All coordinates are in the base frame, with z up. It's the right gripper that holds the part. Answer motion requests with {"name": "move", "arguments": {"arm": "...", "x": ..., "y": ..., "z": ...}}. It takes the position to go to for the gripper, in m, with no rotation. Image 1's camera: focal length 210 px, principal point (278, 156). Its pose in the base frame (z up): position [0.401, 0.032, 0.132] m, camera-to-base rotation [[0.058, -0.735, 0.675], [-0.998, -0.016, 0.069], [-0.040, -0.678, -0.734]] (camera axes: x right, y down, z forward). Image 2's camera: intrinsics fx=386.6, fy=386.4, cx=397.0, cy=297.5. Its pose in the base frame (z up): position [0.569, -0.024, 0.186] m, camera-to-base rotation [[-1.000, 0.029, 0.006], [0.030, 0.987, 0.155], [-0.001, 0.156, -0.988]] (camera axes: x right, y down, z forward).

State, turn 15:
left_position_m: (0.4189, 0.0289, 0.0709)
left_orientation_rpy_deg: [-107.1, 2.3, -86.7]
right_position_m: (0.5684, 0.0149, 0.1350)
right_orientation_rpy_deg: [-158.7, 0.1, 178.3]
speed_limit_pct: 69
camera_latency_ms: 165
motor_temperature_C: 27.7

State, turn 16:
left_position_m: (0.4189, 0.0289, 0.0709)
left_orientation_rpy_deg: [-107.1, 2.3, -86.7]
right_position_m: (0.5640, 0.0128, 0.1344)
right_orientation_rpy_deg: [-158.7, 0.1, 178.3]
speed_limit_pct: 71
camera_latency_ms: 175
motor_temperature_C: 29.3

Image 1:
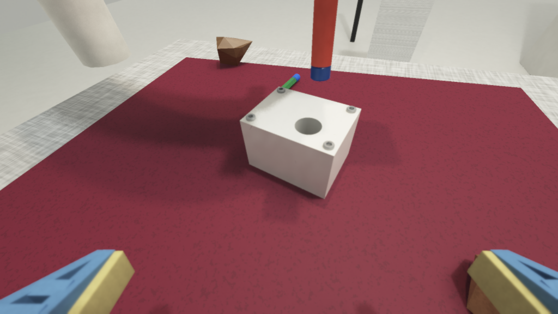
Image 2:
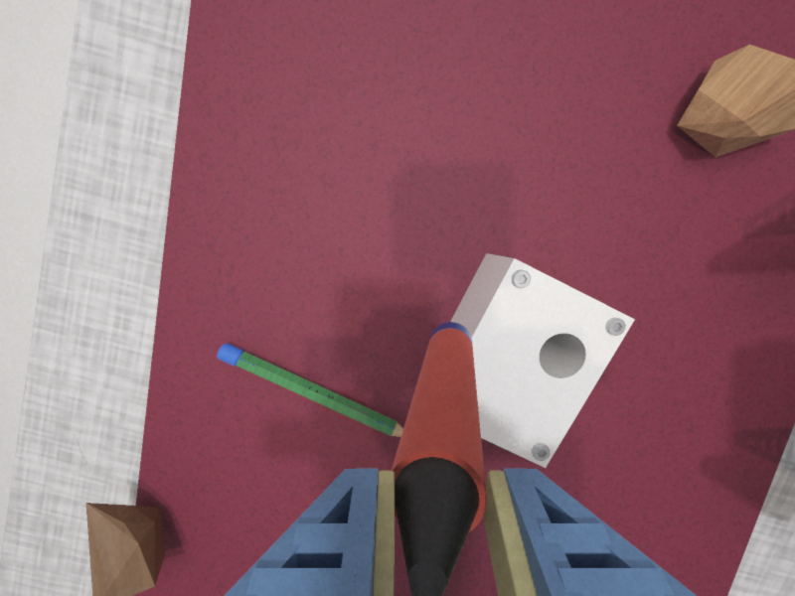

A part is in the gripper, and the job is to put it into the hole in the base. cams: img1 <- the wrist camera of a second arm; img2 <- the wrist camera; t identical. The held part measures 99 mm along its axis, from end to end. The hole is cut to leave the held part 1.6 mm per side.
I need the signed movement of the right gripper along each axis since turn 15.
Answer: (-0.0044, -0.0021, -0.0006)

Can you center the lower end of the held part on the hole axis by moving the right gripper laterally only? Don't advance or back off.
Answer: {"name": "move", "arguments": {"arm": "right", "x": 0.5207, "y": 0.0224, "z": 0.1344}}

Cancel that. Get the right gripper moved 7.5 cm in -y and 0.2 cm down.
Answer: {"name": "move", "arguments": {"arm": "right", "x": 0.5640, "y": -0.0622, "z": 0.1324}}
